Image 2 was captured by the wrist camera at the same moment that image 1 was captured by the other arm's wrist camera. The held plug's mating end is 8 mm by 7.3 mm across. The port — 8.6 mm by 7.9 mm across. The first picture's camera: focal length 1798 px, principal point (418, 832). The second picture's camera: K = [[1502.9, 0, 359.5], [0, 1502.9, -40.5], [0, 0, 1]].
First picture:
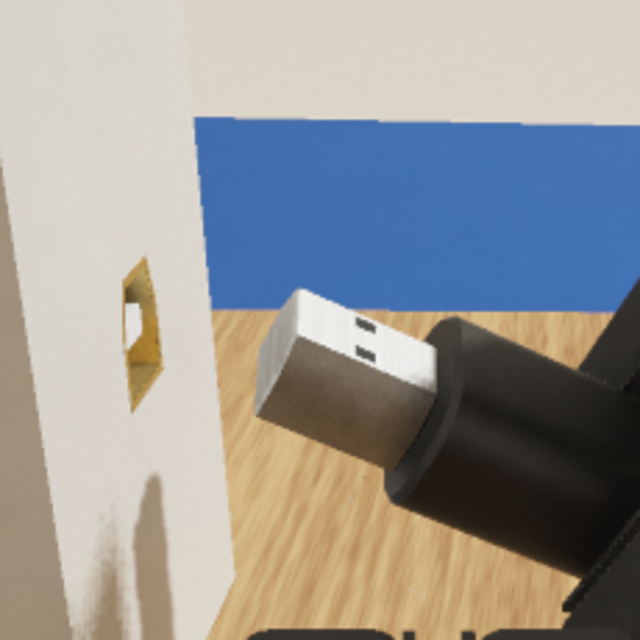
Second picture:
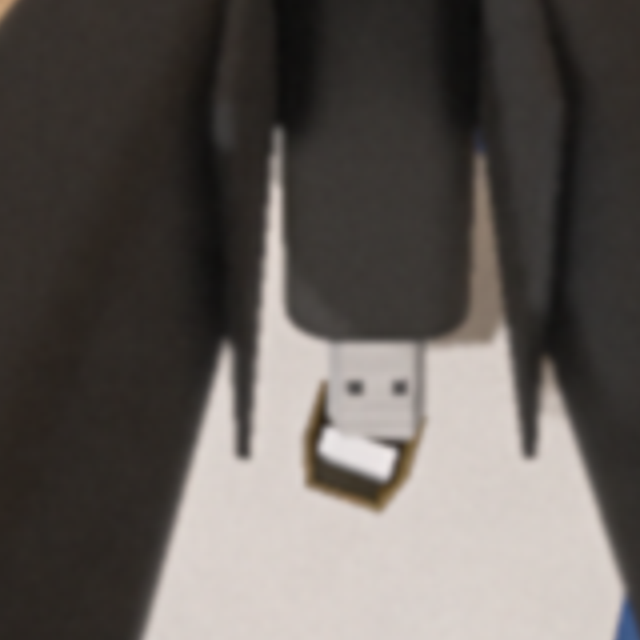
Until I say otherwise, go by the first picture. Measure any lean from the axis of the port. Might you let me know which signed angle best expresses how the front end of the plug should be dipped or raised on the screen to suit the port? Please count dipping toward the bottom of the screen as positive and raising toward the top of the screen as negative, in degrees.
+22°
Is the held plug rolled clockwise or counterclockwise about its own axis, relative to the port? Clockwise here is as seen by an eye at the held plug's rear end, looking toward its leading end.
Counterclockwise
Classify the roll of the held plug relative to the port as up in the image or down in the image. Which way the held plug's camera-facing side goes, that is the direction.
Down
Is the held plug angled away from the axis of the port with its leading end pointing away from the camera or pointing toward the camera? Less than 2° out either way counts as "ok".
Toward
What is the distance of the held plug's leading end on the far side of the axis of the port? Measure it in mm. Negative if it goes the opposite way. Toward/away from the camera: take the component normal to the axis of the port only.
0.3
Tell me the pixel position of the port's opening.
(140, 330)
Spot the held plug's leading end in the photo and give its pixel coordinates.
(275, 346)
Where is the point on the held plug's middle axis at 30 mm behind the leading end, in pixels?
(613, 490)
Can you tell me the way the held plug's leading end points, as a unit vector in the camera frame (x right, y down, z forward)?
[-0.88, -0.29, -0.37]
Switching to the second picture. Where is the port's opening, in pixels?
(358, 448)
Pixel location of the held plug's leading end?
(376, 407)
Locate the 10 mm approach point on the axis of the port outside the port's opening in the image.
(372, 421)
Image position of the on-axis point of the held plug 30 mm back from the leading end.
(377, 102)
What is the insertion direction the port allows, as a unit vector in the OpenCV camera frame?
[-0.11, 0.50, 0.86]
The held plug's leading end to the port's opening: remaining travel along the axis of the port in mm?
10.1 mm
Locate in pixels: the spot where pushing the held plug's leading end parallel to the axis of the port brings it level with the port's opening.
(362, 436)
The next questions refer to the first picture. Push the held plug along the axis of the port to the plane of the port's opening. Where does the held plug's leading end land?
(142, 345)
